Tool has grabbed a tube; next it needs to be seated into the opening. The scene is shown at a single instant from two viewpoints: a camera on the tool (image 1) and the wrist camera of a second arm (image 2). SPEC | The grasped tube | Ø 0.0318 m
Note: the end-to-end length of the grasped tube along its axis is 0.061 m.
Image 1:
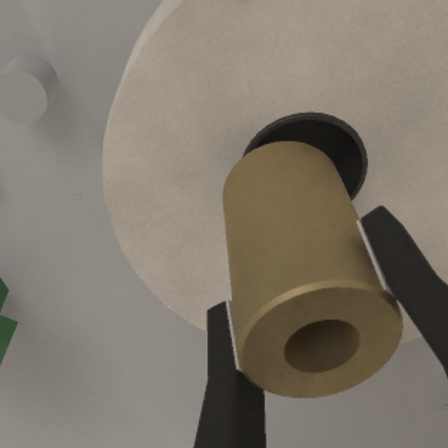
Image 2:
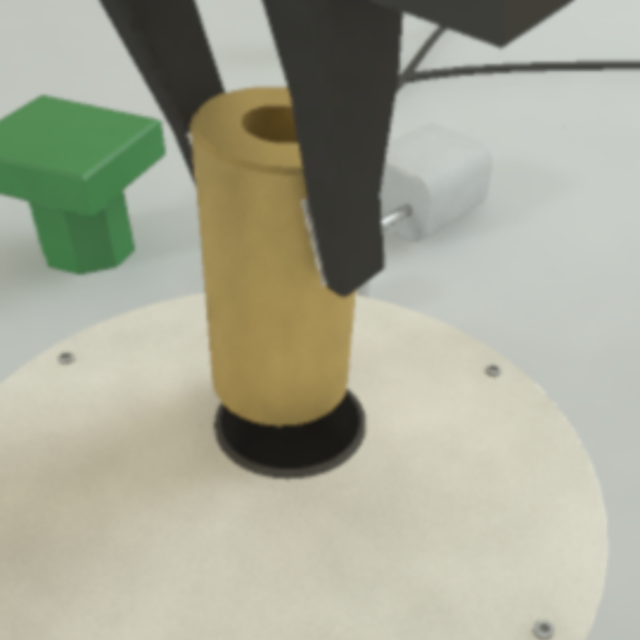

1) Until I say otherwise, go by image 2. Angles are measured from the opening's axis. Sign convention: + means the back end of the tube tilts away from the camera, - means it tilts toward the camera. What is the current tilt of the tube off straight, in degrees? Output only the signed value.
-3

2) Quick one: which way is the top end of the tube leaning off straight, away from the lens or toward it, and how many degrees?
Toward the lens, 3°

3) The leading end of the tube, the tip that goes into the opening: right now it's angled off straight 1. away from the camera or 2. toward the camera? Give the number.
1

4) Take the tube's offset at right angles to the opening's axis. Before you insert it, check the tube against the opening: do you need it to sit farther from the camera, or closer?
Closer

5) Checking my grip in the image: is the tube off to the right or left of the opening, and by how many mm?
Left, 2 mm

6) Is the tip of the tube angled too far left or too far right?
Too far left
